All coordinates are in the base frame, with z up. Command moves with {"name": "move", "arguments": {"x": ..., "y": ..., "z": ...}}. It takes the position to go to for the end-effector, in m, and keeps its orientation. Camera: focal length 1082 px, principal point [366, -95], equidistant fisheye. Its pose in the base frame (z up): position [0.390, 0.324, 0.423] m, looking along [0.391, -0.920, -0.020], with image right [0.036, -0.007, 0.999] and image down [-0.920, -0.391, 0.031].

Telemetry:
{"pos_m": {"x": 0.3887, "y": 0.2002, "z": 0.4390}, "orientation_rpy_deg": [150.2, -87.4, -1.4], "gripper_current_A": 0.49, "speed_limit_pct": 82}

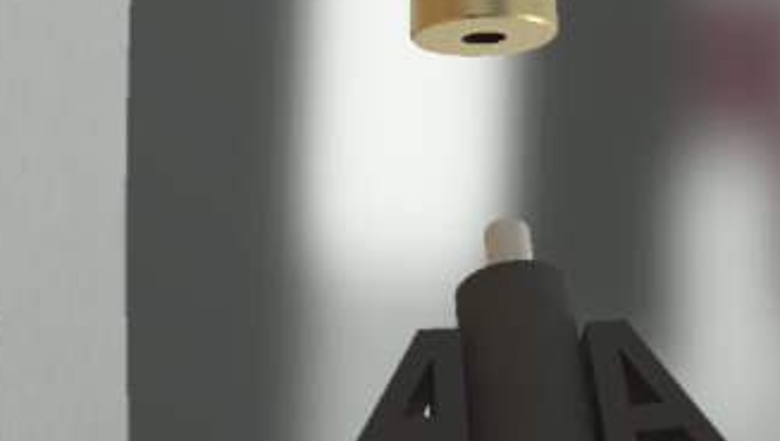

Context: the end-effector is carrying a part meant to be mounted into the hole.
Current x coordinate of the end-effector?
0.3887
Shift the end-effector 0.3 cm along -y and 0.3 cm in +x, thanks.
{"name": "move", "arguments": {"x": 0.3917, "y": 0.1972, "z": 0.4390}}
